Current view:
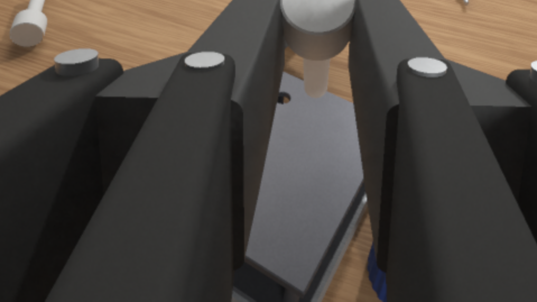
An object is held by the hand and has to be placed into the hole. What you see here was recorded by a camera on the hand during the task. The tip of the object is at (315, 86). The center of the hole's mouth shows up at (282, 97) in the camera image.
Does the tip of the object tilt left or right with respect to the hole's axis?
Right
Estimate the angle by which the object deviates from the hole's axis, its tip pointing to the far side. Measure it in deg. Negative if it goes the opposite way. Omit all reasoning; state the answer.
31
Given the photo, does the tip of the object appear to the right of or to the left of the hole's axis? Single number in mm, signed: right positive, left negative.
12.0
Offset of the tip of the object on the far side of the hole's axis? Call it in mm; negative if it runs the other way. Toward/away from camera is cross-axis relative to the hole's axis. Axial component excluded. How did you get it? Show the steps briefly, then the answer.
Tip at (315, 86), hole at (282, 97)
Gap along the axis ≈ 46.0 mm
Pushed straight in, it lands at (299, 183)
Its miss has a component of 81.7 px to the near side
Scale that way ≈ 1.87 px/mm
Offset = 81.7 / 1.87 = 43.7 mm
Answer: -43.7
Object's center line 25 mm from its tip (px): (316, 56)
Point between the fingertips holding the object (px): (317, 23)
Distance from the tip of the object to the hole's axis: 45.4 mm
